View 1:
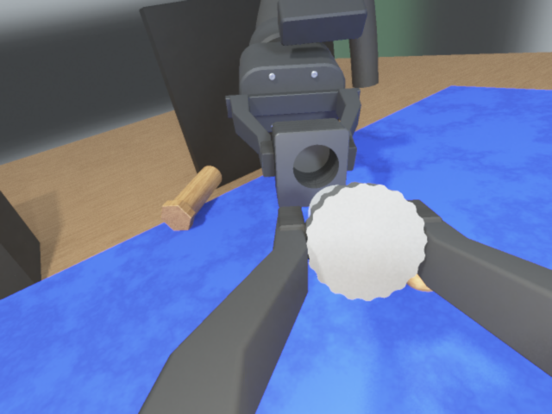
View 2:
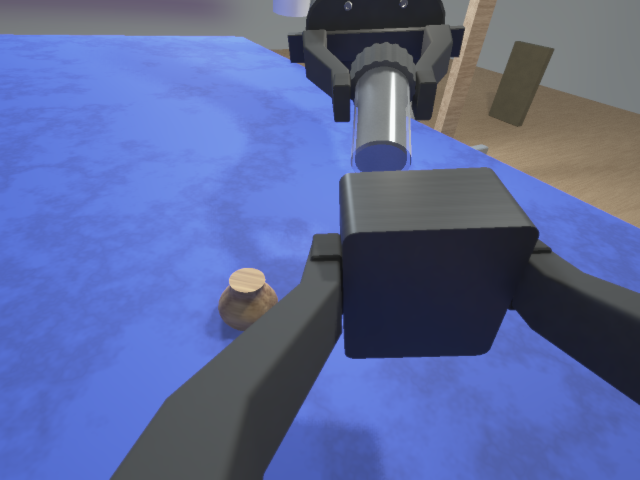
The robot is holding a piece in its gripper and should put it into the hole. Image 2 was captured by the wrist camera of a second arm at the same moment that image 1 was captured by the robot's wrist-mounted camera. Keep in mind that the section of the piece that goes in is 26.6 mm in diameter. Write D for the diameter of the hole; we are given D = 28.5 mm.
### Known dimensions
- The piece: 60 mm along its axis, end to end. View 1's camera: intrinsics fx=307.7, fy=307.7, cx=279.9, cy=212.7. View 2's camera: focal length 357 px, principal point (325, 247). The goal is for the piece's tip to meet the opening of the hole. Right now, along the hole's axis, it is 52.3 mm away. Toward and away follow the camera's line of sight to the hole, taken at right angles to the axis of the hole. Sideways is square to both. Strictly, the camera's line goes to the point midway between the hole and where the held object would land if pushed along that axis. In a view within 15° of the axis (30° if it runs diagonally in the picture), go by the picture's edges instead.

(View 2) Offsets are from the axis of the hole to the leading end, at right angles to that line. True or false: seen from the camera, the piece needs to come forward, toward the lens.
True

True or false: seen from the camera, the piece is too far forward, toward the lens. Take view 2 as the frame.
False

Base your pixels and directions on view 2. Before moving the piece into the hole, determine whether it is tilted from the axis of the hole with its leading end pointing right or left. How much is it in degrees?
Left, 12°

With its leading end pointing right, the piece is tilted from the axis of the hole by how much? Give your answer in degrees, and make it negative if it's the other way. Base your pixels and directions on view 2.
-12

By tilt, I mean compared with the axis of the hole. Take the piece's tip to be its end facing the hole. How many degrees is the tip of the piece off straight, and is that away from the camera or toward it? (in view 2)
20°, away from the camera
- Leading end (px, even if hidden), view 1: (336, 213)
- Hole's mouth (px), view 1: (316, 167)
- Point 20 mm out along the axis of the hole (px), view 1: (322, 180)
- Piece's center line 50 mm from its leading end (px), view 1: (358, 235)
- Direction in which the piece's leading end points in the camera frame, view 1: [0.05, -0.14, 0.99]
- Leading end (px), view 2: (380, 164)
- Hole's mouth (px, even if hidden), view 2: (401, 232)
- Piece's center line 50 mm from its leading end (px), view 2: (382, 86)
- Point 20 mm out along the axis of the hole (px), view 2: (392, 198)
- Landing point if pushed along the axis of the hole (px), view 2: (399, 238)
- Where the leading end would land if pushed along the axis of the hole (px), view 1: (316, 171)
